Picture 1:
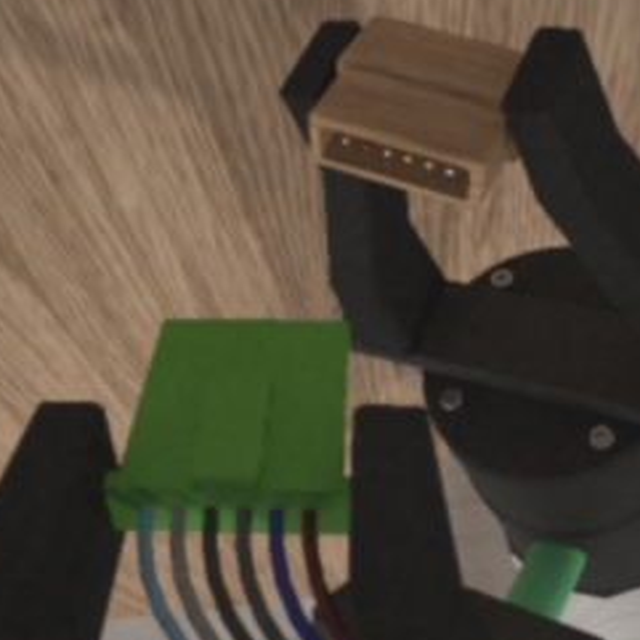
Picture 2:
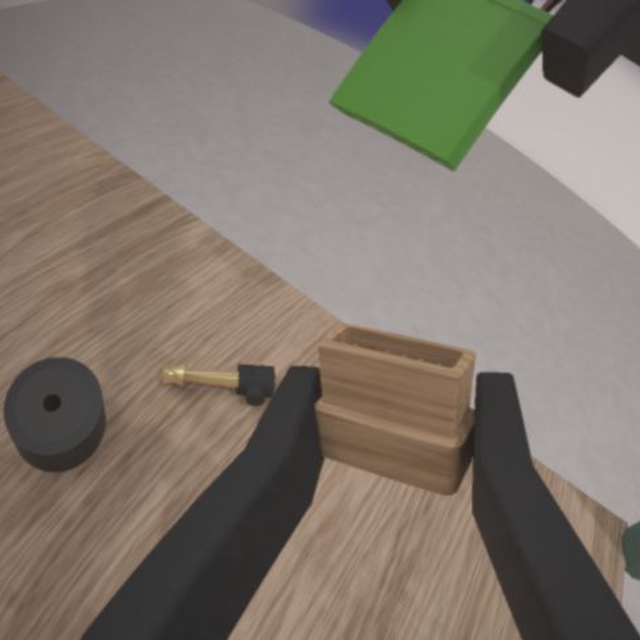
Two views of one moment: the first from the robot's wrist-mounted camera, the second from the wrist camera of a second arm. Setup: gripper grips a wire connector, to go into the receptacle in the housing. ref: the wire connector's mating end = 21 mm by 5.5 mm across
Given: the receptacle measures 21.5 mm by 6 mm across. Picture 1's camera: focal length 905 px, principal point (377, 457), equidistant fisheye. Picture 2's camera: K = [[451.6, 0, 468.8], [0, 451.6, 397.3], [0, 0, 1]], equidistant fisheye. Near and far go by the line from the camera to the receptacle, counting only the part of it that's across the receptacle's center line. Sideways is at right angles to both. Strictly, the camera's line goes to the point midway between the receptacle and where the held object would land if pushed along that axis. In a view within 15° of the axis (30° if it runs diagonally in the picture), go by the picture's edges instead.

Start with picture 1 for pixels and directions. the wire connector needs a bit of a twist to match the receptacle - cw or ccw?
cw

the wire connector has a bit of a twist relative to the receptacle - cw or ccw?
ccw

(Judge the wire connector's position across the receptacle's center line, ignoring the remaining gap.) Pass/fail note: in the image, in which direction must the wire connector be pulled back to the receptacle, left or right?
Right

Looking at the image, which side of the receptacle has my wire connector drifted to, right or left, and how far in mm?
Left, 3 mm

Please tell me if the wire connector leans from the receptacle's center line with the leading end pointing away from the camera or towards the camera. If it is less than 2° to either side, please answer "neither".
Away

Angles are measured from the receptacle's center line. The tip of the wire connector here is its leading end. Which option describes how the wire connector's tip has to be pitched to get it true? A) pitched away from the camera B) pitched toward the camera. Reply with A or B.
B
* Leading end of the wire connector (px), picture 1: (256, 337)
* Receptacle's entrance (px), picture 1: (392, 163)
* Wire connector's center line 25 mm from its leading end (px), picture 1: (229, 499)
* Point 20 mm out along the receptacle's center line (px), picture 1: (326, 269)
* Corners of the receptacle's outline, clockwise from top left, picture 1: (318, 126), (470, 170), (467, 202), (320, 158)
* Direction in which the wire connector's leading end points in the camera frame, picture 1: [0.00, -0.70, 0.72]
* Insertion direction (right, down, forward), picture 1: [0.41, -0.81, 0.42]
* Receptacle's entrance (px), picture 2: (395, 345)
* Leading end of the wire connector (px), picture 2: (389, 135)
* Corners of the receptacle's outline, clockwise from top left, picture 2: (329, 340), (347, 326), (464, 352), (452, 368)
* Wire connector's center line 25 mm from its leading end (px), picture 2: (486, 5)
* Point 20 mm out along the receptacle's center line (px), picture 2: (399, 222)
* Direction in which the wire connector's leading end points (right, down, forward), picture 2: [-0.54, 0.79, 0.30]
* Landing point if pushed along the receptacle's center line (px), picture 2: (382, 340)
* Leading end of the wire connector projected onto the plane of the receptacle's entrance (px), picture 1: (373, 153)
